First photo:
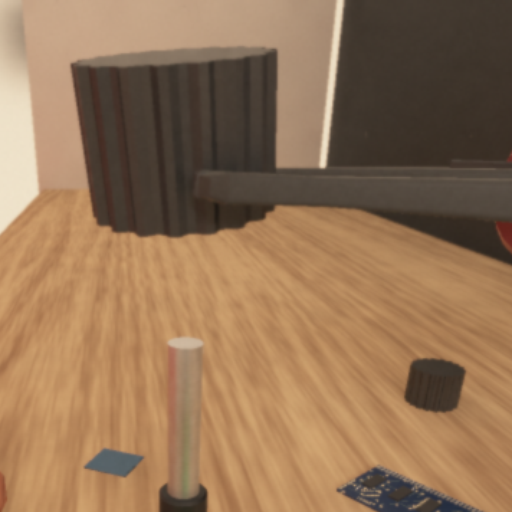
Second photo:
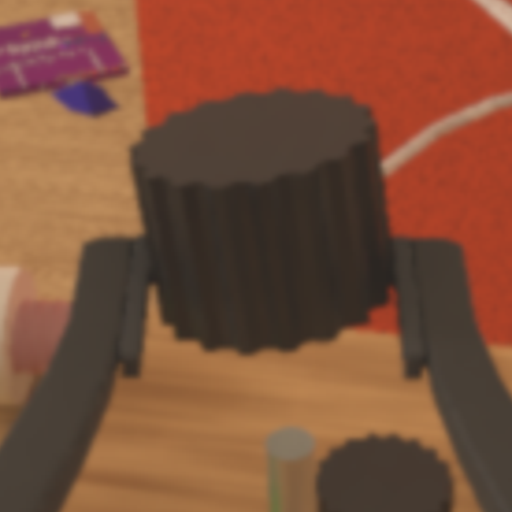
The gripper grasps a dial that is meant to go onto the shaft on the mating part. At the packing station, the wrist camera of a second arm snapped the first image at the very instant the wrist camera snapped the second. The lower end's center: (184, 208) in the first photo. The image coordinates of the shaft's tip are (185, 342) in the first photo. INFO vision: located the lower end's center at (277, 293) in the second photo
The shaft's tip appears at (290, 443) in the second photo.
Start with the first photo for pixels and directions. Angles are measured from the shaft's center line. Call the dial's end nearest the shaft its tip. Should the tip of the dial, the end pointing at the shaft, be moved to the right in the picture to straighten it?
No
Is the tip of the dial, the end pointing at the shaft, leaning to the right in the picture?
Yes
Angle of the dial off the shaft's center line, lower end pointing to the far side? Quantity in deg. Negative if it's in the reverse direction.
8
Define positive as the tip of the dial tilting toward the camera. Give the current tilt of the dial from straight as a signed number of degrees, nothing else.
-8
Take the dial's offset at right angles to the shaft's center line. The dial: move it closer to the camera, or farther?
Farther
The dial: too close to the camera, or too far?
Too close
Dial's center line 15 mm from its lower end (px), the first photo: (177, 113)
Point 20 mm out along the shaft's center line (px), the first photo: (187, 237)
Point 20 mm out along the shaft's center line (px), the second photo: (285, 328)
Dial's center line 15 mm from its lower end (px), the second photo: (261, 191)
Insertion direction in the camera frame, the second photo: [0.03, 0.86, 0.51]
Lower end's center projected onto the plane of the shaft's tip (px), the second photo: (283, 438)
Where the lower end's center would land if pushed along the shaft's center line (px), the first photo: (182, 344)
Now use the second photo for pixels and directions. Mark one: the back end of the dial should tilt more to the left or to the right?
right
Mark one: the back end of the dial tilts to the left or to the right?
left
